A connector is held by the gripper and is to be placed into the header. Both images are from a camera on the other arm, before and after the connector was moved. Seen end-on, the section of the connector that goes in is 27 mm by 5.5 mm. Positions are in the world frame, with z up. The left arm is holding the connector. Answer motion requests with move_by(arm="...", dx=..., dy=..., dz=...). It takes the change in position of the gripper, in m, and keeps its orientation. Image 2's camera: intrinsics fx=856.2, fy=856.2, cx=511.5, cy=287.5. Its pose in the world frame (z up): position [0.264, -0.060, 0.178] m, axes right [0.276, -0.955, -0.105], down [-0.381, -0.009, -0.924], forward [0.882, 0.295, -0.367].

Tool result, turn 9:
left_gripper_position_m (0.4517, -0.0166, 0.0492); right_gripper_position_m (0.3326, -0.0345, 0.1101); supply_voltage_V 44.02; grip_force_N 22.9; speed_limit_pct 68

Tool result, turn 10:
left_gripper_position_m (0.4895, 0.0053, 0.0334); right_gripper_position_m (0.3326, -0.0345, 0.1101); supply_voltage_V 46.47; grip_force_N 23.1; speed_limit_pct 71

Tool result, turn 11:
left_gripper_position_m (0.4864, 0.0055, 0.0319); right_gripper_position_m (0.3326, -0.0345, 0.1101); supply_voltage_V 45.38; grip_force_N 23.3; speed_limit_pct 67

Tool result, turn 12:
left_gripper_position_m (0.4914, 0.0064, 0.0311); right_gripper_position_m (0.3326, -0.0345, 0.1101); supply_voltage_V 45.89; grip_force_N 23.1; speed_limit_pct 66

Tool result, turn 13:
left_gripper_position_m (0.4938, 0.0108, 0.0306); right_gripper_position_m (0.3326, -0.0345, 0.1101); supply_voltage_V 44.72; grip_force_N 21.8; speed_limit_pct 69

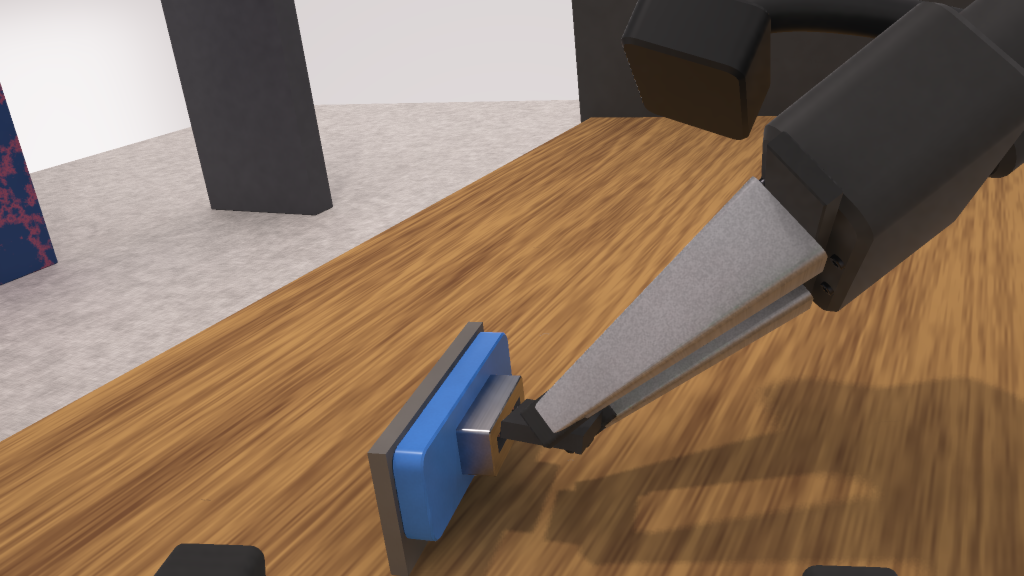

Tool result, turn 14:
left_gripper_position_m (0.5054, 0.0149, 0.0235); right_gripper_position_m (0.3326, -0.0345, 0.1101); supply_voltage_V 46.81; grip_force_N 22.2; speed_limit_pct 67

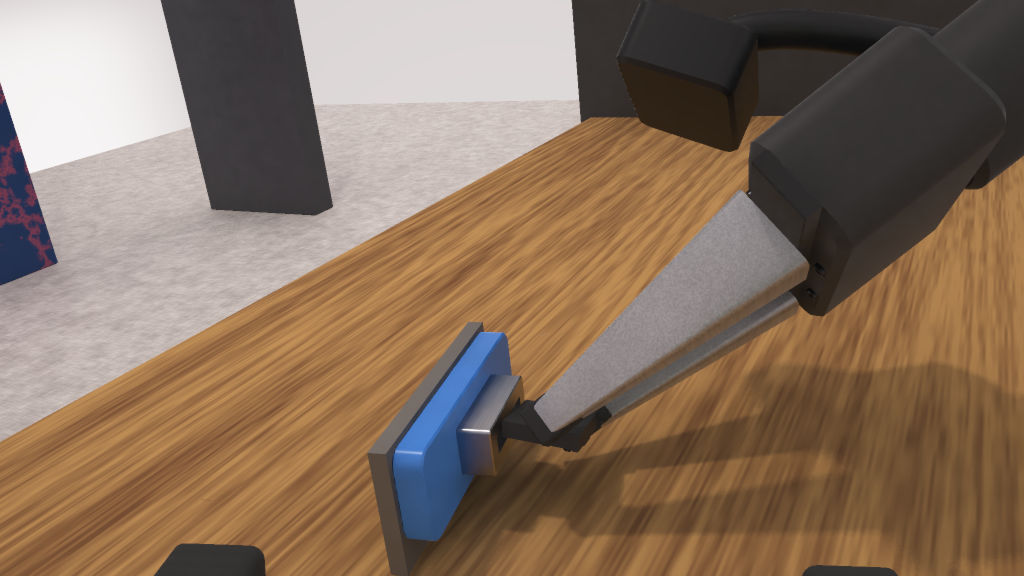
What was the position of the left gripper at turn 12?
(0.4914, 0.0064, 0.0311)
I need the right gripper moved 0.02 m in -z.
move_by(arm="right", dx=0.0000, dy=0.0000, dz=-0.0200)
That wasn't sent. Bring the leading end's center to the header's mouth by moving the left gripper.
move_by(arm="left", dx=-0.0029, dy=0.0006, dz=-0.0010)
